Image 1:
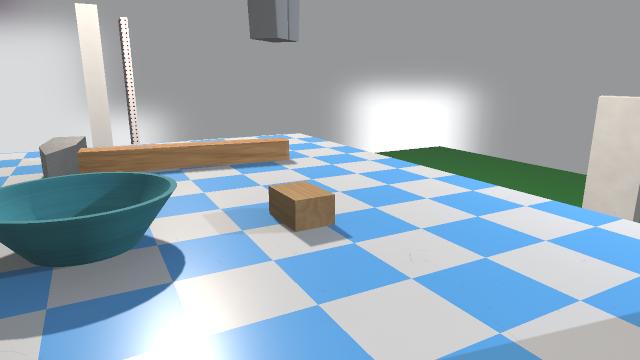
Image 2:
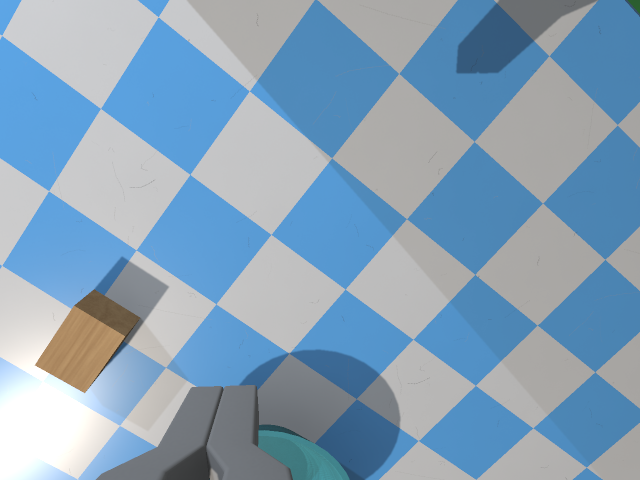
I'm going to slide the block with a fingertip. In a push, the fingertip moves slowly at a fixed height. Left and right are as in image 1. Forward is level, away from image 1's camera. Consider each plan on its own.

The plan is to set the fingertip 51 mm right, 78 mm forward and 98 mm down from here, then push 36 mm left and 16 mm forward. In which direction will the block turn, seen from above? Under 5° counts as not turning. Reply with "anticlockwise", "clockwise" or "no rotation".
no rotation

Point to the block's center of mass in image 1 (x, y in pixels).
(300, 204)

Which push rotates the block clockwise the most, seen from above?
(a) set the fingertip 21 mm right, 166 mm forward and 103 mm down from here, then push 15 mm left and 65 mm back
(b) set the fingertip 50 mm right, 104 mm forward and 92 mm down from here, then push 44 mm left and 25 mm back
(b)
